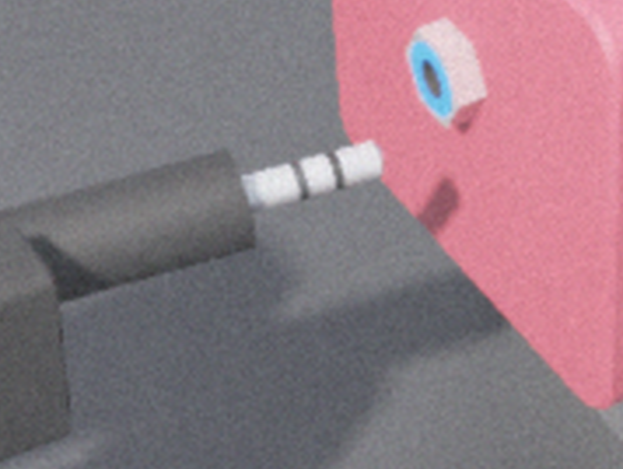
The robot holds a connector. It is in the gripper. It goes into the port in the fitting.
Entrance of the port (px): (431, 79)
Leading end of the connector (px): (381, 158)
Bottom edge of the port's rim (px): (439, 98)
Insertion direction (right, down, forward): [0.84, -0.41, 0.36]
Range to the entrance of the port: 25.9 cm
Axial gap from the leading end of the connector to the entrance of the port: 8.9 mm
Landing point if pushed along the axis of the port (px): (462, 125)
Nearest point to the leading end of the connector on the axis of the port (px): (350, 110)
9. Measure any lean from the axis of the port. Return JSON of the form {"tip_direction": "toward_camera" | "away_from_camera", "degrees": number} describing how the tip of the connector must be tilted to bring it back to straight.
{"tip_direction": "away_from_camera", "degrees": 7.8}
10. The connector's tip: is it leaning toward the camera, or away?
toward
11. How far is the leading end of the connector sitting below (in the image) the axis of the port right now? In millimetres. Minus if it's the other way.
5.1
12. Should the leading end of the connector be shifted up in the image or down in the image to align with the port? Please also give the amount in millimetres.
Up, 5.1 mm
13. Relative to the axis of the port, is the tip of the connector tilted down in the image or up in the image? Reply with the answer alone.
Down
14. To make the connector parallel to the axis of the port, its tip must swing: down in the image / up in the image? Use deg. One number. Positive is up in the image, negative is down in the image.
5.7
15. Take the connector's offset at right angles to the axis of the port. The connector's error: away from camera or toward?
Toward the camera.
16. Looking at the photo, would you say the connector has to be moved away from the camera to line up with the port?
Yes
